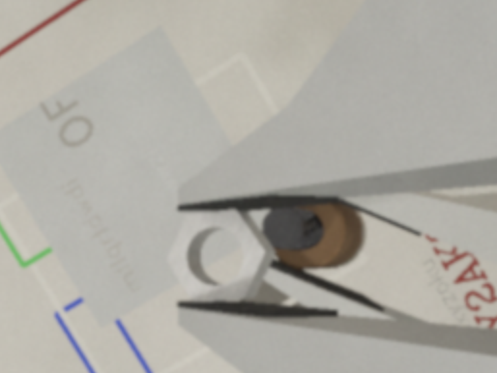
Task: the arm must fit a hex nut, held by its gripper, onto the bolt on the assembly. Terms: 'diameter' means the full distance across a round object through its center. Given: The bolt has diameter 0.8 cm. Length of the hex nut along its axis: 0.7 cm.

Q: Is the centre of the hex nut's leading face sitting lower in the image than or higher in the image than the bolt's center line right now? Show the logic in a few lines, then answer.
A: Leading end at (227, 256), bolt at (282, 227)
Gap along the axis ≈ 29.1 mm
Pushed straight on, it lands at (272, 256)
Its miss has a component of 28.8 px toward the bottom of the picture
Scale that way ≈ 5.63 px/mm
Offset = 28.8 / 5.63 = 5.1 mm
Answer: Lower
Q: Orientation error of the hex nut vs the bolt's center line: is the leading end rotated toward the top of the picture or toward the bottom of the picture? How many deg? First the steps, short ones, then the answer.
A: Leading end at (227, 256)
10 mm back along its center line: (208, 256)
If it were straight, that would be at (208, 256)
The difference has a component of 0.0 px toward the bottom of the picture
At about 7.08 px/mm, that's 0.0 / 7.08 = 0.0 mm
Its rear end leans asin(0.0 / 10) = 0° that way
Answer: 0°
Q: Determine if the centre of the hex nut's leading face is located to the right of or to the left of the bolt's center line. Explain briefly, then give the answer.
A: Leading end at (227, 256), bolt at (282, 227)
Gap along the axis ≈ 29.1 mm
Pushed straight on, it lands at (272, 256)
Its miss has a component of 9.7 px left
Scale that way ≈ 5.6 px/mm
Offset = 9.7 / 5.6 = 1.7 mm
Answer: Left
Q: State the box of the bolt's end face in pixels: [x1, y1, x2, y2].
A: [261, 206, 304, 249]
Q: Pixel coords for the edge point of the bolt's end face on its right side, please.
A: (304, 227)
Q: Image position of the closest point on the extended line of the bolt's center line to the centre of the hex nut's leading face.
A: (238, 222)
